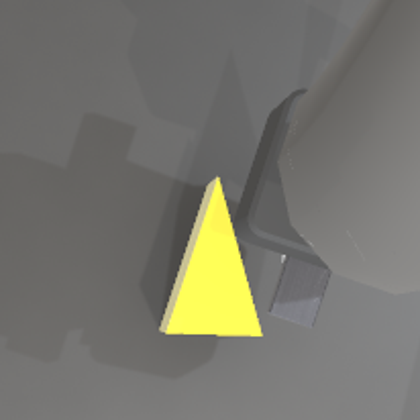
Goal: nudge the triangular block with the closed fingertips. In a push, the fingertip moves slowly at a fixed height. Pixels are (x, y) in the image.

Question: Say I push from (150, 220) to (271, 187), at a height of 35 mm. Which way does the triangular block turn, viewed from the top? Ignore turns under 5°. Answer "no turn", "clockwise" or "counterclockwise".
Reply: clockwise
